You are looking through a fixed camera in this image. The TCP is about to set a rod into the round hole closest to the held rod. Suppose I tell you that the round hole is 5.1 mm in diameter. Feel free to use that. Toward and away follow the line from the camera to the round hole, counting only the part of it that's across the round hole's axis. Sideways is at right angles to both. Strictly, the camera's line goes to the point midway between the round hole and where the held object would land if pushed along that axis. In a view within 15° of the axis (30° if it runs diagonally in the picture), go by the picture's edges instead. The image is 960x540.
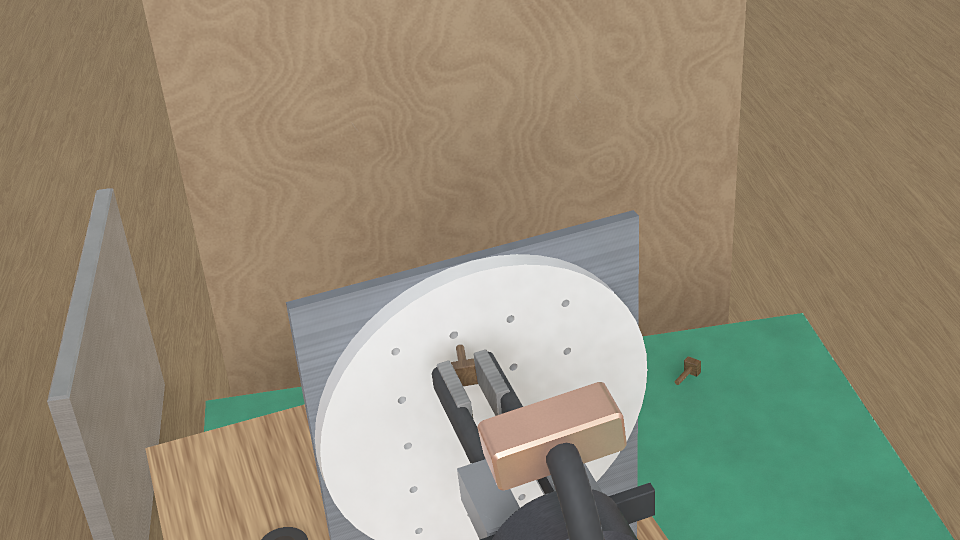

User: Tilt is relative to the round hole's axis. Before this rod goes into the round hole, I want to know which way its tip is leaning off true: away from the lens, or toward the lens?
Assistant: Away from the lens
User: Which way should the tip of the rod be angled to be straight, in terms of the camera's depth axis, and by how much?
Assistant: Toward the camera, 10.2°
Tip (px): [460, 347]
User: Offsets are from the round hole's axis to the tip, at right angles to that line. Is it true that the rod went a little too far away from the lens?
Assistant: Yes
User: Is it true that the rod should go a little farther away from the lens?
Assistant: No
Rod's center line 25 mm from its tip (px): [464, 372]
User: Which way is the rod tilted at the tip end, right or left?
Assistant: Right
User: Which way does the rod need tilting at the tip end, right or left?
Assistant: Left
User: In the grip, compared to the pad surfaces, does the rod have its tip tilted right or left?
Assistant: Right
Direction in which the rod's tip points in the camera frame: [-0.10, -0.47, 0.88]
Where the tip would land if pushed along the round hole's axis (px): [454, 338]
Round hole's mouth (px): [453, 335]
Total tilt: 15.8°
